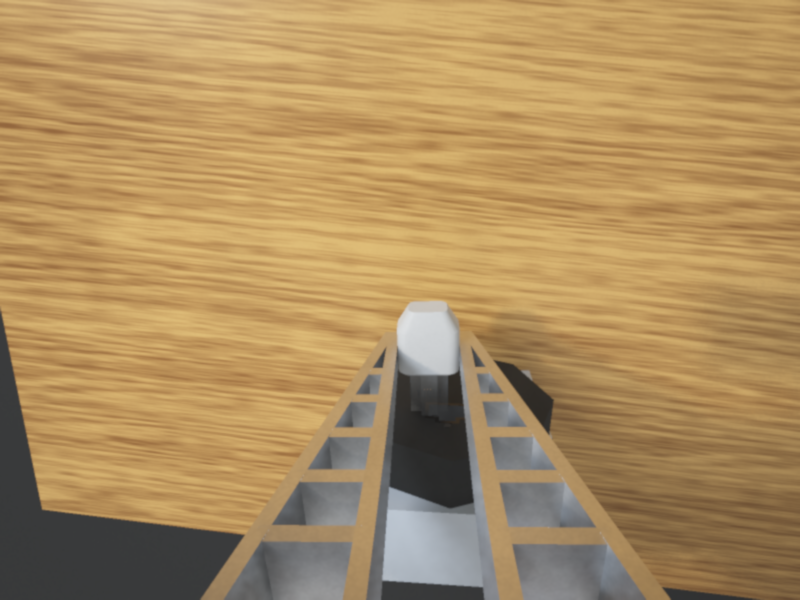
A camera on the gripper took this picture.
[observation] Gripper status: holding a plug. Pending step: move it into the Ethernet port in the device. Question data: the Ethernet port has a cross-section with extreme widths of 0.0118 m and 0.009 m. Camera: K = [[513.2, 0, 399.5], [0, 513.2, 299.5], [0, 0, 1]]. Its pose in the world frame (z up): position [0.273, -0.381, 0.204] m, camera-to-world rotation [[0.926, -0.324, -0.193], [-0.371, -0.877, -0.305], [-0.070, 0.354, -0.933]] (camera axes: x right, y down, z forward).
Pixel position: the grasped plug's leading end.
[429, 405]

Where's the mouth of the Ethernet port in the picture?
[447, 411]

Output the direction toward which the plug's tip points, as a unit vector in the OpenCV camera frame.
[0.04, 0.92, 0.40]

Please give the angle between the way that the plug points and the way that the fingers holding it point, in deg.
90

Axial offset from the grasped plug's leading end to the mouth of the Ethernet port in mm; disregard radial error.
2 mm

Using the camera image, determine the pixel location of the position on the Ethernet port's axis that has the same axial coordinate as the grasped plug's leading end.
[447, 406]

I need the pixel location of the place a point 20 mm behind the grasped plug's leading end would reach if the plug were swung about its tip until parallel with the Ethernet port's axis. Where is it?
[431, 349]

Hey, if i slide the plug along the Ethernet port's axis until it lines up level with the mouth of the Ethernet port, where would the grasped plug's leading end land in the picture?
[429, 410]

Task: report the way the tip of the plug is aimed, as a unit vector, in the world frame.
[-0.34, -0.94, -0.05]

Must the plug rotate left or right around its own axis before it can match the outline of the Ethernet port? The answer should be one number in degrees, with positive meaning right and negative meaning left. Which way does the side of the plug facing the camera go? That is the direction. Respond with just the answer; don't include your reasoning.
-2

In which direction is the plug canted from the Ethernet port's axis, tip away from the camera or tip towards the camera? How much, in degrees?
3° away

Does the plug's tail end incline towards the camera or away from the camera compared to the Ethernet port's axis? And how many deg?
3° towards

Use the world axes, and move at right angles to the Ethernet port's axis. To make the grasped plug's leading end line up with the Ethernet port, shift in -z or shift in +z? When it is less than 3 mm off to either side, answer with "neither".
neither

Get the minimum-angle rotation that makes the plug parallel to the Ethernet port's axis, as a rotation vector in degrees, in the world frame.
[-3, 1, -2]

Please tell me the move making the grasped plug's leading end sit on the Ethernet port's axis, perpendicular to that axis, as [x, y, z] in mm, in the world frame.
[5.3, -2.2, 0.1]
